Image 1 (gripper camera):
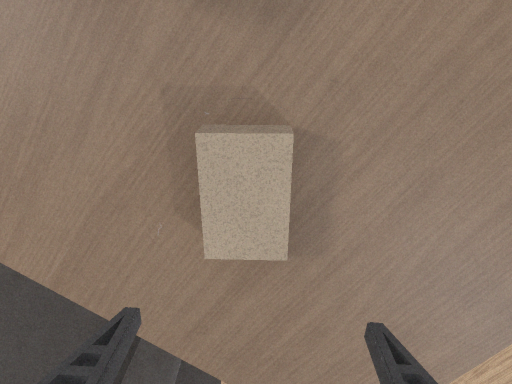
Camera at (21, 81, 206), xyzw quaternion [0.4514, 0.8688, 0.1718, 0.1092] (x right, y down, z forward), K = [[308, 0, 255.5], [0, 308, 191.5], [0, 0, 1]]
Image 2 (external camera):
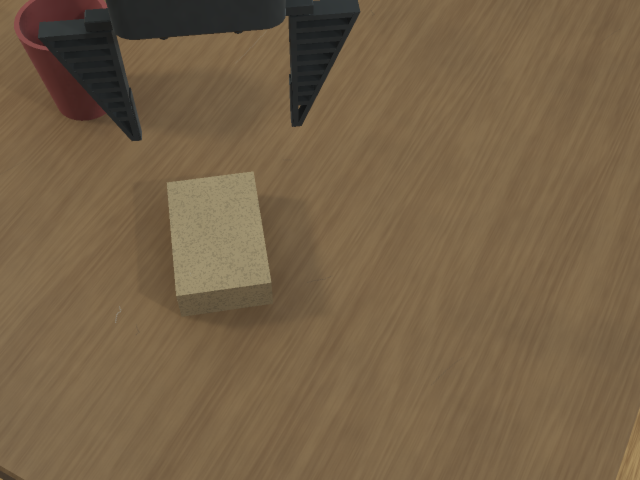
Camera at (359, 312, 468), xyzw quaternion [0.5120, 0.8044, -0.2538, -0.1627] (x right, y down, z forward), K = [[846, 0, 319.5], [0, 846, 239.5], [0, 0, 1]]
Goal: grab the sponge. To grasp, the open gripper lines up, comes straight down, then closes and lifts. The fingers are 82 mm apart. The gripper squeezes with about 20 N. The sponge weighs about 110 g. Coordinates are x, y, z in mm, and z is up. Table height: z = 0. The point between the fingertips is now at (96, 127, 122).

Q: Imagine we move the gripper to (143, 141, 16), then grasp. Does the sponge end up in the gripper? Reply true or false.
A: false

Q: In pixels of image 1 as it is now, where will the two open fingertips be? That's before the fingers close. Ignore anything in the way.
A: (182, 253) and (293, 259)

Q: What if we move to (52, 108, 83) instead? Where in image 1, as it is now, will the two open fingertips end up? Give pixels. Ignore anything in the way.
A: (179, 161) and (374, 172)

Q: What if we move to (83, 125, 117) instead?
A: (155, 280) and (380, 293)

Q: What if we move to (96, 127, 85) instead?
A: (168, 255) and (341, 265)

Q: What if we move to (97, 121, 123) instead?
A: (121, 311) and (348, 325)

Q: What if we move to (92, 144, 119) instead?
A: (186, 322) and (401, 336)

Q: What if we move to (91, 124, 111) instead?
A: (149, 281) and (359, 294)

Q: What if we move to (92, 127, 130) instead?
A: (136, 326) and (379, 342)
